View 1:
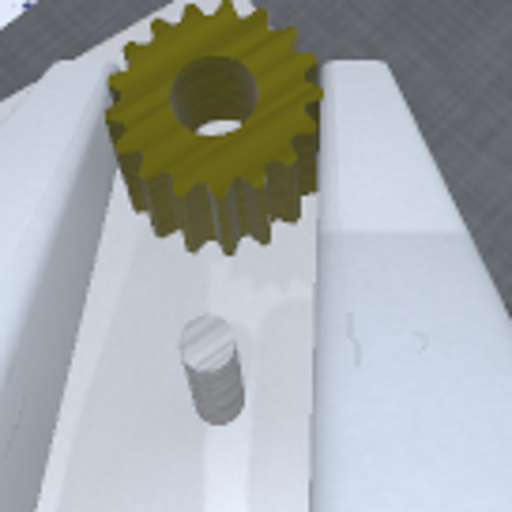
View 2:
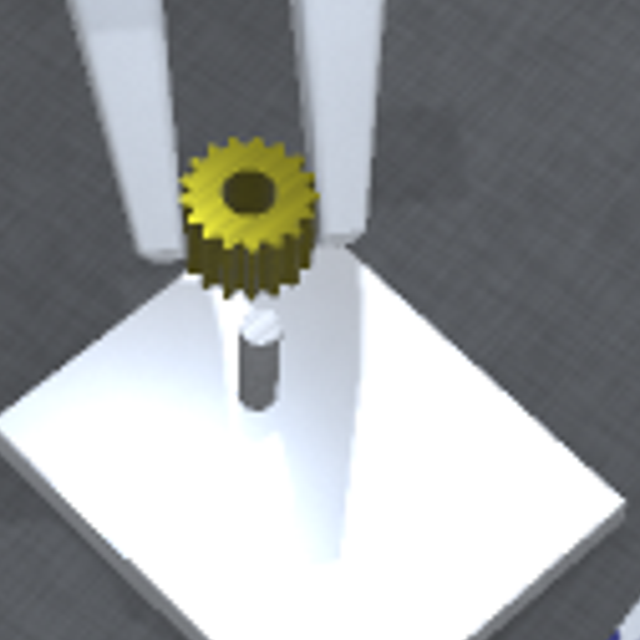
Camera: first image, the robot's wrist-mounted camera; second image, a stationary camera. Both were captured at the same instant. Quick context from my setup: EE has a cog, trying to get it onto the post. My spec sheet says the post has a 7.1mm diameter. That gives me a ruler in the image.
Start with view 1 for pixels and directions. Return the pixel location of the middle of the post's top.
(207, 342)
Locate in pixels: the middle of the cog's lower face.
(223, 157)
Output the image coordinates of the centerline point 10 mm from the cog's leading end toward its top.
(217, 114)
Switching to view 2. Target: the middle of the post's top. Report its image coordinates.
(260, 326)
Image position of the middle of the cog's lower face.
(247, 244)
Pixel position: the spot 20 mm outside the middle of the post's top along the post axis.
(263, 263)
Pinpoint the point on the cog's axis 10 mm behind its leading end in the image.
(248, 208)
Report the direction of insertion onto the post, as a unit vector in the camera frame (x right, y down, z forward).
[-0.05, 0.50, 0.86]
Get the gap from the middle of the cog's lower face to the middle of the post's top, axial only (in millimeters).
37.5 mm
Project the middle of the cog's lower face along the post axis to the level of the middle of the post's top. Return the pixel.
(242, 364)
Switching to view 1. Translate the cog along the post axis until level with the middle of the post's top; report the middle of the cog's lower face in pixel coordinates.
(242, 286)
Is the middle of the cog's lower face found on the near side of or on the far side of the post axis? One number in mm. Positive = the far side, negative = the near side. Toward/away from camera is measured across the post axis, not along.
5.9
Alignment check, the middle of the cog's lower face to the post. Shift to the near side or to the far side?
near side
